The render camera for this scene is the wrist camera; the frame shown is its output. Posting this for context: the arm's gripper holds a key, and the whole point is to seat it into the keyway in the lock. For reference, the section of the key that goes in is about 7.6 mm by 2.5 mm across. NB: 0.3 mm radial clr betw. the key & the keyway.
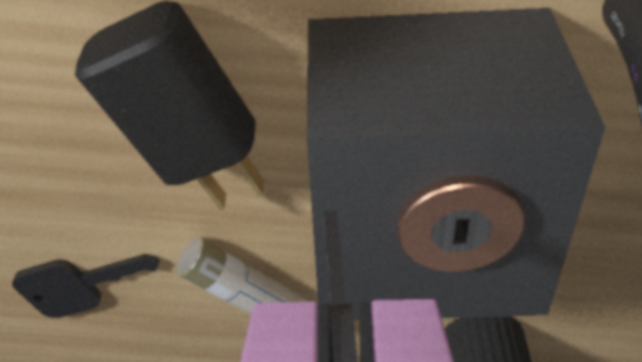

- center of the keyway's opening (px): (461, 231)
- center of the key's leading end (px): (330, 215)
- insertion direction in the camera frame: [0.01, -0.71, 0.70]
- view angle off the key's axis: 45°
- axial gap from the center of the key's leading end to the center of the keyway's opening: 13.6 mm
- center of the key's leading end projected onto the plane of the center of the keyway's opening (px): (329, 169)
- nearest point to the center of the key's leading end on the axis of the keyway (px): (470, 278)
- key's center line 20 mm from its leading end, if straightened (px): (332, 296)
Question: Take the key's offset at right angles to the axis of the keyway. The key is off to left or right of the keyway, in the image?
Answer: Left
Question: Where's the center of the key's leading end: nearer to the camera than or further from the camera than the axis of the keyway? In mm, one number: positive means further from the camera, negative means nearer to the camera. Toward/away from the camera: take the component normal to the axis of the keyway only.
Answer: -23.4
